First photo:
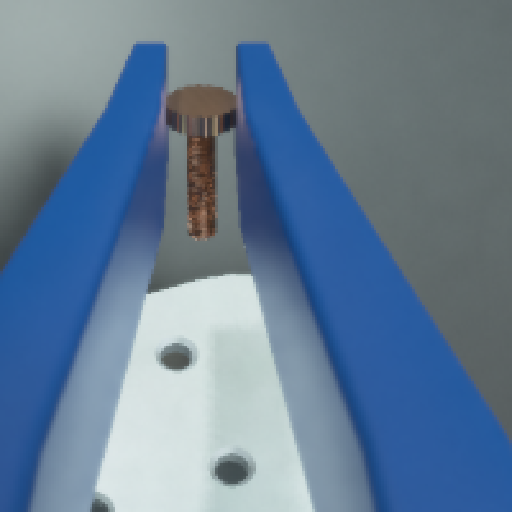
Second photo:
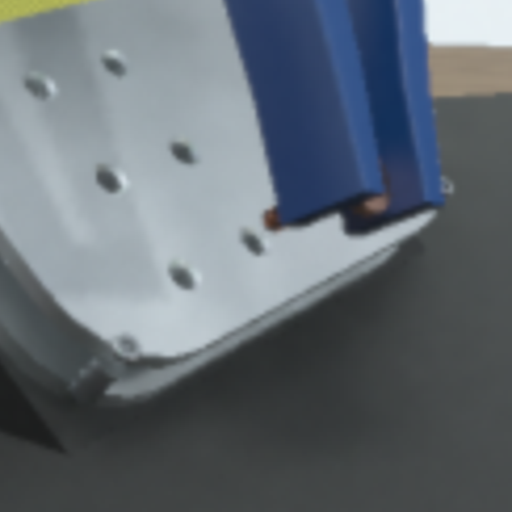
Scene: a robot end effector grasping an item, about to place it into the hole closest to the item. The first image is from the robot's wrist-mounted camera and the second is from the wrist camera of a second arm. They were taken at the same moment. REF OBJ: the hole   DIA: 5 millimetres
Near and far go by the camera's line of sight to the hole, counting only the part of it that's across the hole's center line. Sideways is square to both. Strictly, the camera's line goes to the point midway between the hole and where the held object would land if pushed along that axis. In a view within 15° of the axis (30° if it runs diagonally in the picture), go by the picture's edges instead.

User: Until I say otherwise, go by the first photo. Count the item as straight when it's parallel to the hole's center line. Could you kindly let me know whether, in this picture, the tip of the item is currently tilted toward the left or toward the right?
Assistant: The tip is tilted toward the right.
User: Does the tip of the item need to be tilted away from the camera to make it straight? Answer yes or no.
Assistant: yes
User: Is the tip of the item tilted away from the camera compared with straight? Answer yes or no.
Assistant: no
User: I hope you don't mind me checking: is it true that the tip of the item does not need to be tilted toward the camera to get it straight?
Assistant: Yes
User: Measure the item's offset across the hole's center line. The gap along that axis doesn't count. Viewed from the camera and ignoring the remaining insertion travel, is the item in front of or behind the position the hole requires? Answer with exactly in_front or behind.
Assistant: behind
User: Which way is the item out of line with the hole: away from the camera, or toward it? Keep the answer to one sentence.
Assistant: It is out of line away from the camera.
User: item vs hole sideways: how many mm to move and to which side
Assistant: 1.9 mm, left
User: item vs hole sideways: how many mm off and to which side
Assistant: 1.9 mm, right
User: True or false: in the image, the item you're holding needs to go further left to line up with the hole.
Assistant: True
